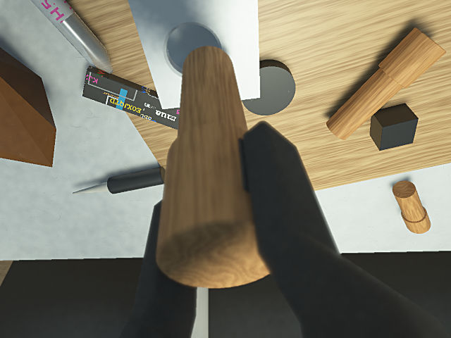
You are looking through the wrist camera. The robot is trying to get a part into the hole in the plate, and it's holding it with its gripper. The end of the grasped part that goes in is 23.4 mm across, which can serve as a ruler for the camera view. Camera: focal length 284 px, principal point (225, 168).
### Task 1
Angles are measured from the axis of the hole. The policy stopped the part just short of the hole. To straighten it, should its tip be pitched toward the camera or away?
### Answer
Its tip should be pitched toward the camera.
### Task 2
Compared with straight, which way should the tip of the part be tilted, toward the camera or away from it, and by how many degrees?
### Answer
Toward the camera, 2°
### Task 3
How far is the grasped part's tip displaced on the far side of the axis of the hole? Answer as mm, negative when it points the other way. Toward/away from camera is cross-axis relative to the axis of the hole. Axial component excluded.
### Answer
5
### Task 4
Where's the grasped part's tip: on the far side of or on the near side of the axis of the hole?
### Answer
far side
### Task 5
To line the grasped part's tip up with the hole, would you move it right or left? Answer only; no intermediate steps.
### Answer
left
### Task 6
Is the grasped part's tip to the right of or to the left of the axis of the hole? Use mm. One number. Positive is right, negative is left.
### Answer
7
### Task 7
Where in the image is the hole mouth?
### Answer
(193, 53)
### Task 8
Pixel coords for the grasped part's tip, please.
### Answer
(208, 72)
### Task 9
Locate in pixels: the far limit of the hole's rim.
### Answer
(192, 78)
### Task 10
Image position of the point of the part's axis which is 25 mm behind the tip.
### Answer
(210, 100)
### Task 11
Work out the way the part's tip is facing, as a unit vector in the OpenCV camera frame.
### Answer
[-0.08, -0.69, 0.72]
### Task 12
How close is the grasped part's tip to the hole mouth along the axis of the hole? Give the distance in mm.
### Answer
6 mm
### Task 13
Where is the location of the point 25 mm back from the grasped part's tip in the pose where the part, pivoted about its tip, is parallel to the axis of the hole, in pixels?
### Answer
(208, 102)
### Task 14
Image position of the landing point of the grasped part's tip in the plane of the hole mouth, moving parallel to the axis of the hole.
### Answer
(208, 65)
